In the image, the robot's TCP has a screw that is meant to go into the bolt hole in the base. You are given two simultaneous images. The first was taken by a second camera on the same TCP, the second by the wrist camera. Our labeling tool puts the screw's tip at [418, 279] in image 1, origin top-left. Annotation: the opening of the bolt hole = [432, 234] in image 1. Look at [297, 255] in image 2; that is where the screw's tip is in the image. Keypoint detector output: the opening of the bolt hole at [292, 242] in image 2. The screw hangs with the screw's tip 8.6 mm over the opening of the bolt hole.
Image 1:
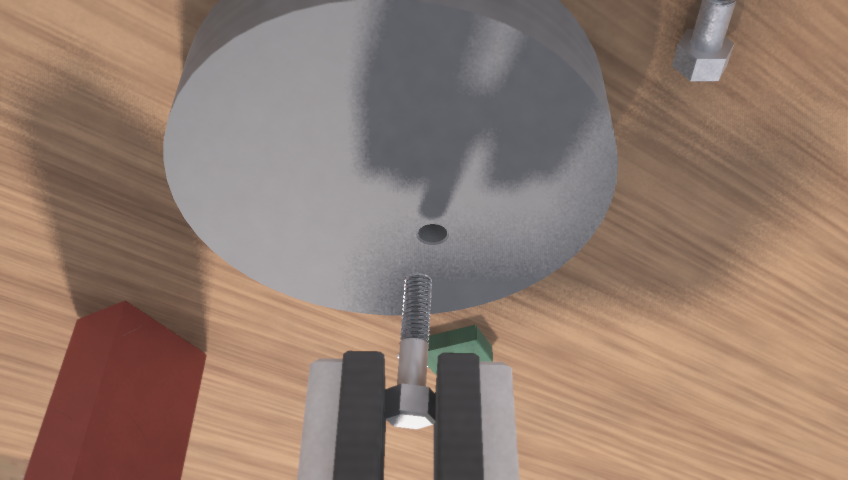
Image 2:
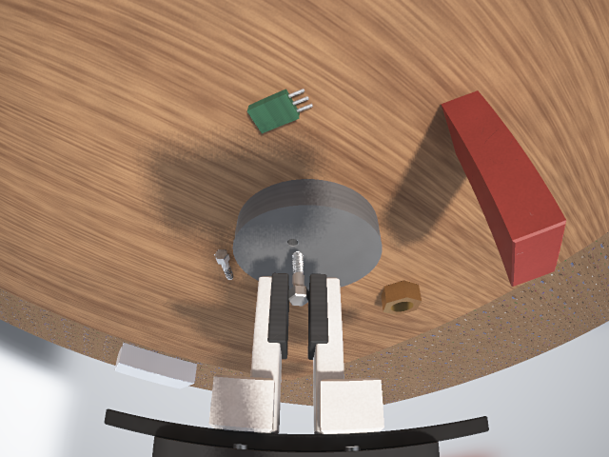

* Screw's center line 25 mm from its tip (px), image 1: [409, 415]
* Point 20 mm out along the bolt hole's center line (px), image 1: [432, 327]
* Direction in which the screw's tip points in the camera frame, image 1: [0.06, -0.87, 0.50]
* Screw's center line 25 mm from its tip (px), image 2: [299, 299]
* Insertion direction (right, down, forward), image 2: [0.01, -0.77, 0.63]
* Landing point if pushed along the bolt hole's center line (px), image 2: [297, 240]
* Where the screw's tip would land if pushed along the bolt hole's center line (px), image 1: [419, 241]
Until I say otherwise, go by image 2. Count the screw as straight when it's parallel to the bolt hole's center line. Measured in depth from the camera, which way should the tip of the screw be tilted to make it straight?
Toward the camera
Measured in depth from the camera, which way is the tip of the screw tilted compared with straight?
Away from the camera
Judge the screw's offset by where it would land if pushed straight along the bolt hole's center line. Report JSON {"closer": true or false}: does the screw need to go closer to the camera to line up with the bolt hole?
{"closer": false}
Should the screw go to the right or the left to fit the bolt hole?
It should go to the left.
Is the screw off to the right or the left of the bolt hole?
It's off to the right.
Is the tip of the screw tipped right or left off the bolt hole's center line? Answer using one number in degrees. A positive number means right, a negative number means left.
-2.4
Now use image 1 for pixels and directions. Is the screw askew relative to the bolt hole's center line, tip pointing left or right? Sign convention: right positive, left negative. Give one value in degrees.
+2.8
